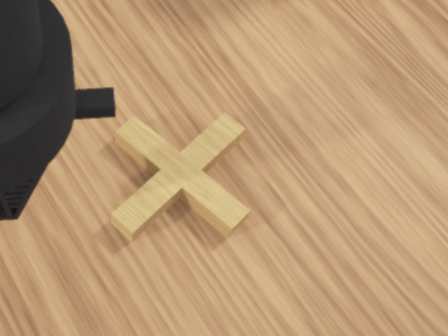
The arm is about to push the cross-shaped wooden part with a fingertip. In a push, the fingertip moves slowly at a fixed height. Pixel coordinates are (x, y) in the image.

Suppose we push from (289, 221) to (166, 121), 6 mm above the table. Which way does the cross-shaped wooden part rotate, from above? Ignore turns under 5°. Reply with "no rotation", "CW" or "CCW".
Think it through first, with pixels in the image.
In the image, it goes mostly left.
The center of mass is at (179, 175).
The push's line passes above the center of mass.
Pushing left, above the center of mass, turns it counterclockwise.
Answer: CCW
